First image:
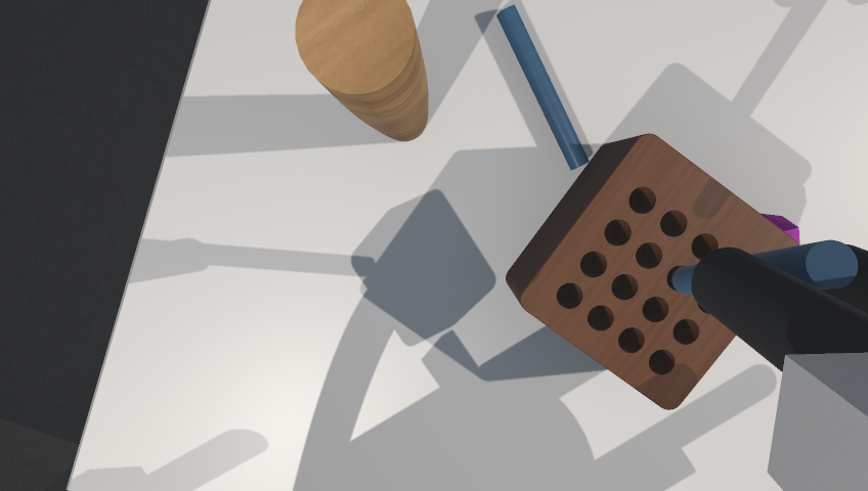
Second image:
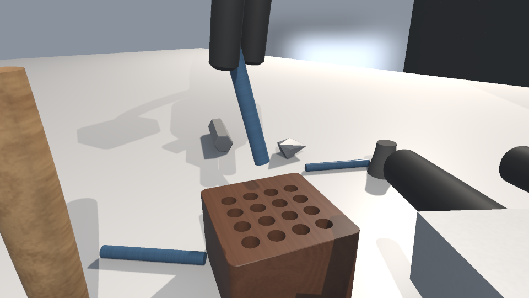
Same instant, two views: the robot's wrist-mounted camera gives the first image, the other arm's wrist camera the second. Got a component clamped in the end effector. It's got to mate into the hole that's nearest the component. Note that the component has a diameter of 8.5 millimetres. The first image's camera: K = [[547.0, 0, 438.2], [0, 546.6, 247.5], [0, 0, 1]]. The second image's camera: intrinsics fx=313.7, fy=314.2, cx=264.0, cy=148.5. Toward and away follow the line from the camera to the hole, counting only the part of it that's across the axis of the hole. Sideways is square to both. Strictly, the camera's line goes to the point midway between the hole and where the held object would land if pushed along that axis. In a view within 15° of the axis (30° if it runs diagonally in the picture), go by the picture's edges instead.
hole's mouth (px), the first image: [649, 255]
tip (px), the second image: [262, 162]
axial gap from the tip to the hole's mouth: 30.3 mm
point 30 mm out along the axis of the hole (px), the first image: [686, 268]
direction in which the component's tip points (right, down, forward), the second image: [0.24, 0.92, 0.33]
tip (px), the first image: [686, 280]
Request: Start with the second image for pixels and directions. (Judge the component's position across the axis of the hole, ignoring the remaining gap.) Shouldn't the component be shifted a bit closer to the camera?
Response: No
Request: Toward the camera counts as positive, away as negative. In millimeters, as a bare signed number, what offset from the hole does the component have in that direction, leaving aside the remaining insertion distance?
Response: 1.9
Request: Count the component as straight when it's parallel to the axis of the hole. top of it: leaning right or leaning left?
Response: left
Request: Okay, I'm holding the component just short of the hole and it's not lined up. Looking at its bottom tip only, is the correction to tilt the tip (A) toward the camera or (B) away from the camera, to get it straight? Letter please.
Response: B
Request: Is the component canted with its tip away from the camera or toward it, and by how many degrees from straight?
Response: Tip toward the camera, 3°
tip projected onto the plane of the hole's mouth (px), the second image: [262, 209]
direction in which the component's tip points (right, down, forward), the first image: [0.10, 0.10, 0.99]
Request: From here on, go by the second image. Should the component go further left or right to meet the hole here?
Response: left
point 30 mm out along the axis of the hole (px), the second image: [257, 161]
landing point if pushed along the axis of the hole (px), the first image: [648, 265]
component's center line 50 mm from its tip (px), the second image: [238, 71]
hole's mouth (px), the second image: [257, 207]
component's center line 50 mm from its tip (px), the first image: [770, 271]
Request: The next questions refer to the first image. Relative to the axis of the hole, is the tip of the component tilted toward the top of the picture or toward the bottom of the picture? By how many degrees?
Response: down, 10°
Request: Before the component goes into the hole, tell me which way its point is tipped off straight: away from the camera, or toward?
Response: Away
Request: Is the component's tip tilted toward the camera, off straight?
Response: No.
